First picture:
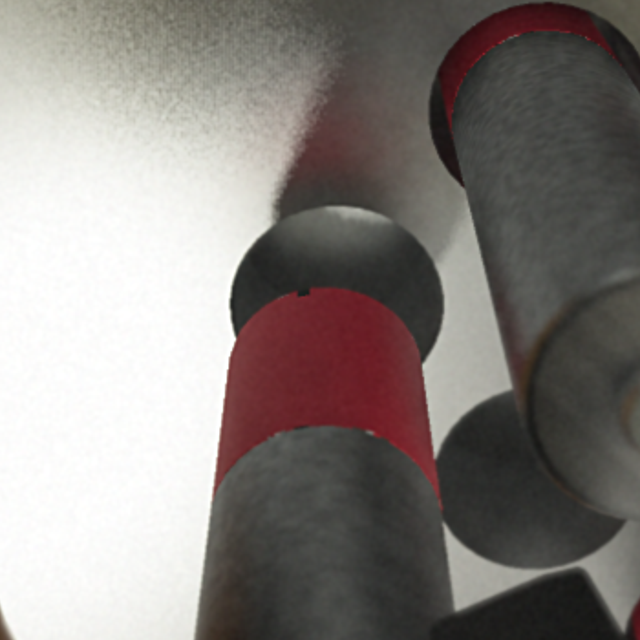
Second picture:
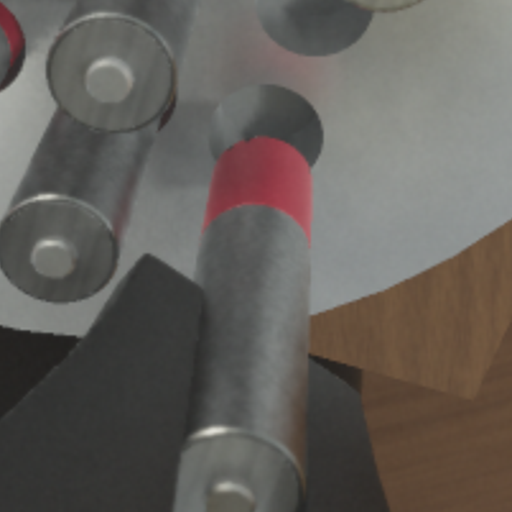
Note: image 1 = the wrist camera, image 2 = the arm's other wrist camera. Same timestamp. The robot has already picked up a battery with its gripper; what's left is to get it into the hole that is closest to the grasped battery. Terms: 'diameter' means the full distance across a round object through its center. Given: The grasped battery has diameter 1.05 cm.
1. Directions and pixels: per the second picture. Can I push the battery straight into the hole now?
Yes. It's lined up and straight, so guide it straight in.
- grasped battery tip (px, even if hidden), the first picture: (324, 373)
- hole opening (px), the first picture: (336, 306)
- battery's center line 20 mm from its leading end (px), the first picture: (325, 623)
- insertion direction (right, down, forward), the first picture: [0.00, -0.26, 0.97]
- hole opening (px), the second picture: (265, 137)
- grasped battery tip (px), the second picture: (262, 180)
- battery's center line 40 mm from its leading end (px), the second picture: (234, 452)
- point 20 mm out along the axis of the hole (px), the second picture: (256, 233)
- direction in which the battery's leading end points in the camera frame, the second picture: [-0.01, -0.33, 0.94]
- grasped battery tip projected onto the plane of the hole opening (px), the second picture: (265, 143)
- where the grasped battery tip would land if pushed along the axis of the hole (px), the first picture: (325, 301)
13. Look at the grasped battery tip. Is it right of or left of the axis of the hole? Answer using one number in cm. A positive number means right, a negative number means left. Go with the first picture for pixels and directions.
-0.07
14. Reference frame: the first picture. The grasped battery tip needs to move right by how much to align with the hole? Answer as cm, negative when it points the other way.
+0.07
